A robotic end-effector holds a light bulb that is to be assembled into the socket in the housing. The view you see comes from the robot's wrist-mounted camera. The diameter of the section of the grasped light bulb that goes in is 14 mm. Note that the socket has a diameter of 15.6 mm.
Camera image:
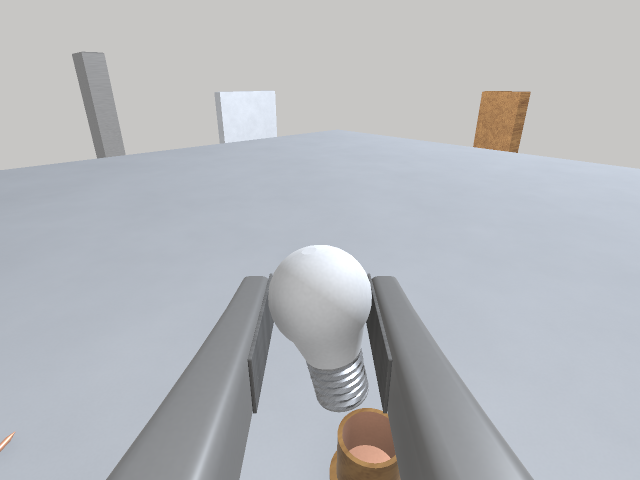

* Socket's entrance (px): (371, 435)
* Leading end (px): (342, 391)
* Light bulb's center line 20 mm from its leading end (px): (327, 328)
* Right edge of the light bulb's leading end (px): (368, 390)
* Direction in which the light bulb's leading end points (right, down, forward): [0.20, 0.90, 0.39]
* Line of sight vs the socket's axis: 39°
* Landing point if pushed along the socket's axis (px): (341, 431)
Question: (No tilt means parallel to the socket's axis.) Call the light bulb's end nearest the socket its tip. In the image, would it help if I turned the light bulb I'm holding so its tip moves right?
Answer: No
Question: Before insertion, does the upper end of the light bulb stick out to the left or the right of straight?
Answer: left
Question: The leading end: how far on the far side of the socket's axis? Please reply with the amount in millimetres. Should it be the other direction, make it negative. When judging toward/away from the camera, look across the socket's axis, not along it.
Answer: 0
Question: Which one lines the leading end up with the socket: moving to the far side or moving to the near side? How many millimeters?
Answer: 0 mm
